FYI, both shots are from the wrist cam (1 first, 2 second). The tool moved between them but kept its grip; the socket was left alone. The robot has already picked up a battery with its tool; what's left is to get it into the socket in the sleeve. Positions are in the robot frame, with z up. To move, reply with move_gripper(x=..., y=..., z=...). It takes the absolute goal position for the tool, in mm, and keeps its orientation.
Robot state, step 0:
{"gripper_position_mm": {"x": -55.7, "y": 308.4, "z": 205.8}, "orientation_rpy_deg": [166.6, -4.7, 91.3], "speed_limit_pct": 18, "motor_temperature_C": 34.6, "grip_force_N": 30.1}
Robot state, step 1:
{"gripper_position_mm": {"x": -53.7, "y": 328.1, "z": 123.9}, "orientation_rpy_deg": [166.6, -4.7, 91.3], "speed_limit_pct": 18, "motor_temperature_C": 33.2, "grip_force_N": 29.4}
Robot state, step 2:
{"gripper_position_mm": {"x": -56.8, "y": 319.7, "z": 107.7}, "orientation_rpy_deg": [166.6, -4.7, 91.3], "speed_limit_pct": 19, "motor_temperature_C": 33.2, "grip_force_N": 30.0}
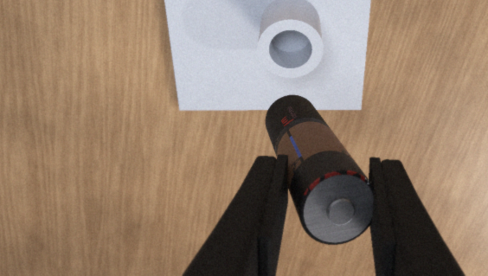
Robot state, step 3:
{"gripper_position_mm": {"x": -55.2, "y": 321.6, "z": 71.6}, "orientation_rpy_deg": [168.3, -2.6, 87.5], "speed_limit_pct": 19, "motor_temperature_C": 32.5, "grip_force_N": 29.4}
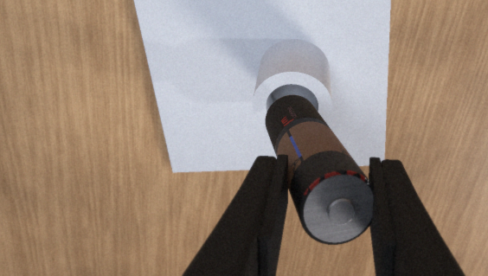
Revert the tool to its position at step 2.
move_gripper(x=-56.8, y=319.7, z=107.7)

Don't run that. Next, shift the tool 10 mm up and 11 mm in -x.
move_gripper(x=-66.2, y=321.6, z=81.6)

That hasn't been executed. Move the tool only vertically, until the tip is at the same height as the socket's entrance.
move_gripper(x=-55.2, y=321.6, z=60.6)
